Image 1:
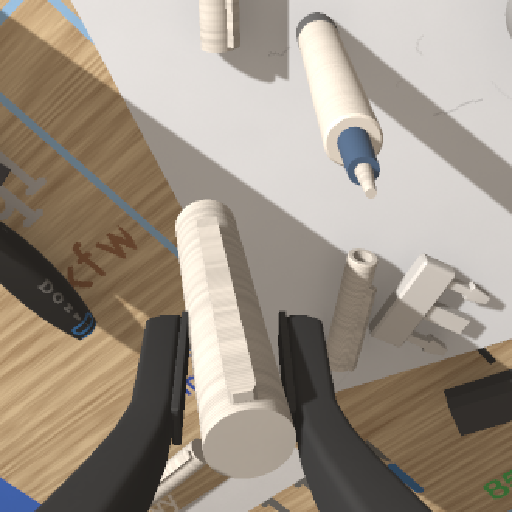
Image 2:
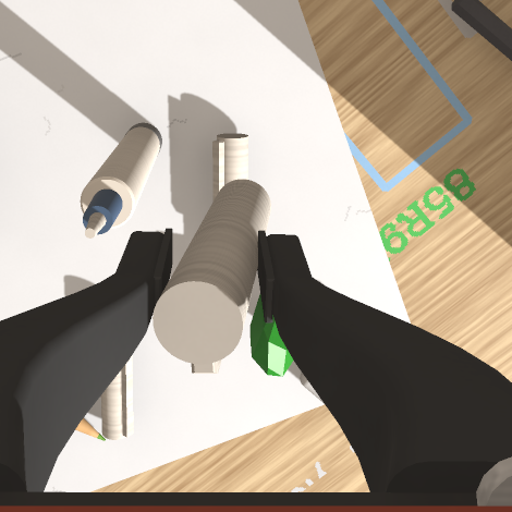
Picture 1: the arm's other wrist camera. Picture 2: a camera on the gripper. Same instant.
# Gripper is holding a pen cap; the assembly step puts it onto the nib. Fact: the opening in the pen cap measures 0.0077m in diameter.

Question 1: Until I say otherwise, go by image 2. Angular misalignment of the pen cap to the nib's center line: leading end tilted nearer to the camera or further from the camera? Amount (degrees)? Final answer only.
3° nearer
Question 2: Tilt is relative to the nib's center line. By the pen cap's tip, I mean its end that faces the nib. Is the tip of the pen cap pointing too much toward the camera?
Yes
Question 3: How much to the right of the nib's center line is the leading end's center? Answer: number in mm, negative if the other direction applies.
28.8
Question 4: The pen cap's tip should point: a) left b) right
a
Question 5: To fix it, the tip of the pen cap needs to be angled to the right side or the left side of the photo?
It needs to be angled to the left side.
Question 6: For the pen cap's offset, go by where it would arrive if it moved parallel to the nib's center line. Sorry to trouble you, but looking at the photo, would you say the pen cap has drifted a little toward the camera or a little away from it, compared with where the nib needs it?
toward
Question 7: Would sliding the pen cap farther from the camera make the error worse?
No
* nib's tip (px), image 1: (371, 193)
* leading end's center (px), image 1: (205, 225)
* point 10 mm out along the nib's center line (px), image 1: (380, 221)
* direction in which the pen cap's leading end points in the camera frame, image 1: [-0.14, -0.41, 0.90]
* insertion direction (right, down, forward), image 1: [0.02, -0.43, 0.90]
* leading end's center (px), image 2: (243, 206)
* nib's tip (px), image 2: (90, 233)
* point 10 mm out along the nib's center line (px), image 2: (80, 249)
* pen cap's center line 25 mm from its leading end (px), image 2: (226, 248)
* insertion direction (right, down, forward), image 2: [-0.06, -0.27, 0.96]
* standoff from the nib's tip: 0.9 mm
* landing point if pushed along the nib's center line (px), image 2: (242, 204)
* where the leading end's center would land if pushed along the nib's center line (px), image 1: (205, 222)
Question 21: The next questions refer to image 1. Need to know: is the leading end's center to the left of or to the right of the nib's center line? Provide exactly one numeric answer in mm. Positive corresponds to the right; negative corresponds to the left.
-31.5
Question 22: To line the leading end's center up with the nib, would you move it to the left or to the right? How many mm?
31.5 mm right
